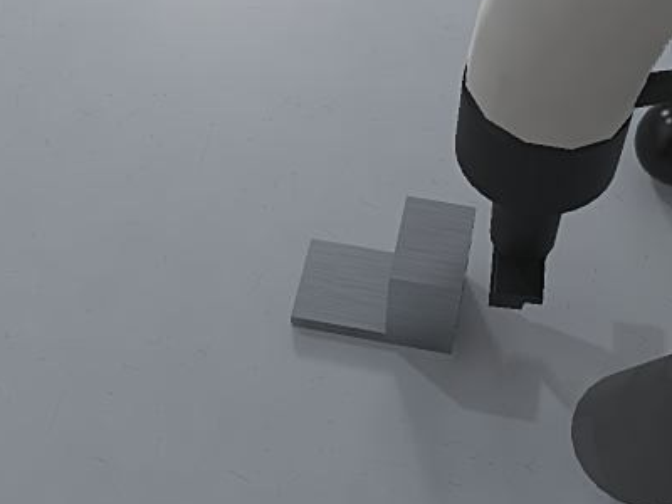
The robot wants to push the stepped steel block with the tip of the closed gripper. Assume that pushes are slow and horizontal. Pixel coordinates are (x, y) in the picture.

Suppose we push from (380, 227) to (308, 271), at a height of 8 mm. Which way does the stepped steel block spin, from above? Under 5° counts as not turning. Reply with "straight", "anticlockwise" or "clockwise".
anticlockwise
